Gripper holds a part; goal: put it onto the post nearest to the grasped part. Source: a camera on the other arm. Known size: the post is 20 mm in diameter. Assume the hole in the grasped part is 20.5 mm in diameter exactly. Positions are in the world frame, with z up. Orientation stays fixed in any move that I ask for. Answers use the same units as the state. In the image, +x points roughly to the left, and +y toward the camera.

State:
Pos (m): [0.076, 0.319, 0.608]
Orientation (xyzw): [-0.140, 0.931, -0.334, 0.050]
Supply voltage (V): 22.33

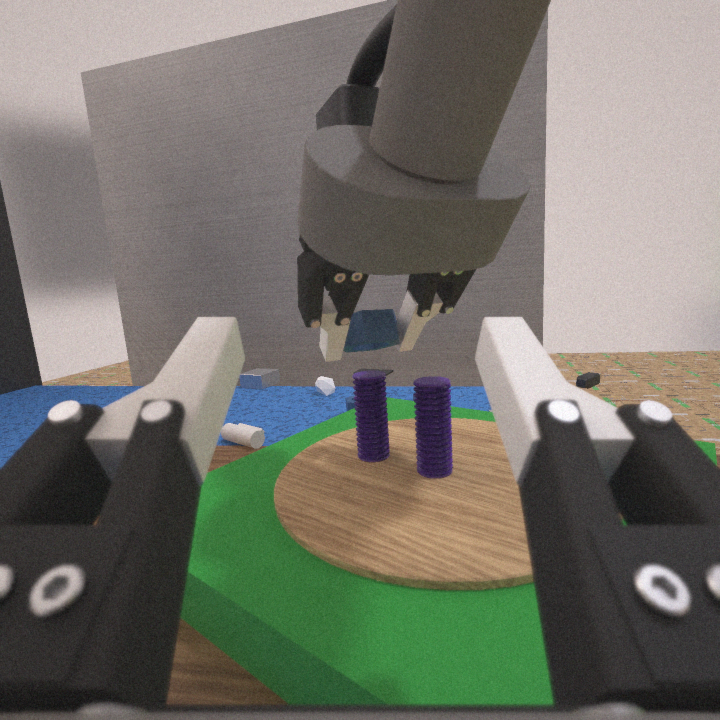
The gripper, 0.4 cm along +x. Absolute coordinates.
[0.080, 0.319, 0.608]
